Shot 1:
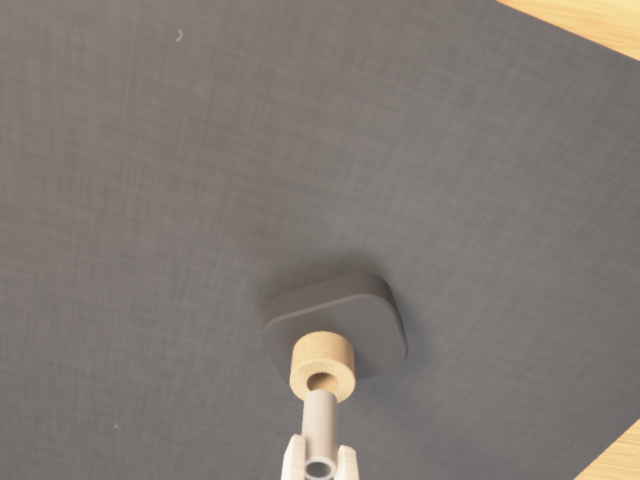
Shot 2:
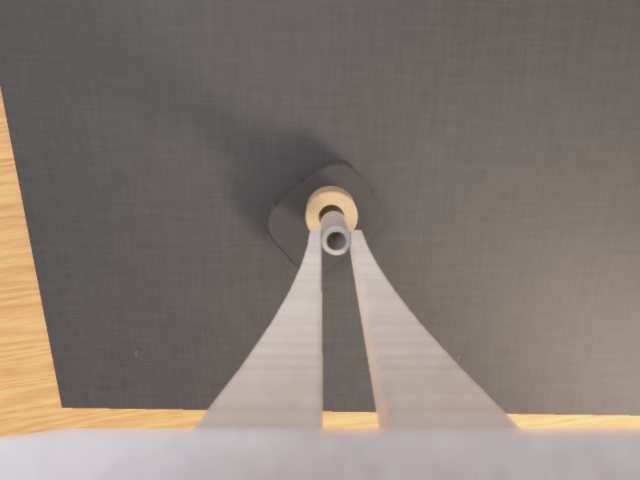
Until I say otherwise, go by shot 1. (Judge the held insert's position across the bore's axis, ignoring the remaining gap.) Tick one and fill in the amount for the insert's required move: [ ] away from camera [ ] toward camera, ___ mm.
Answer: Away from camera, 0.8 mm
